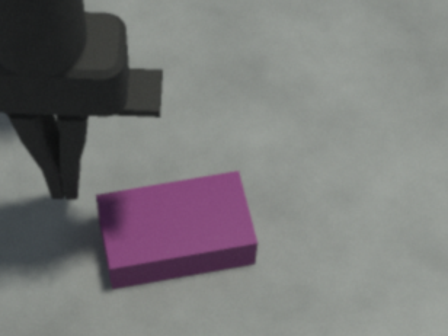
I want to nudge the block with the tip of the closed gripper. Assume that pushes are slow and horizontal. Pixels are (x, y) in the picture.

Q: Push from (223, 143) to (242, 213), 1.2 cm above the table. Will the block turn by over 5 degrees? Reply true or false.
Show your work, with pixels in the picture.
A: In the picture, it goes mostly down.
The center of mass is at (175, 229).
The push's line passes right of the center of mass.
Pushing down, right of the center of mass, turns it clockwise.
Answer: true
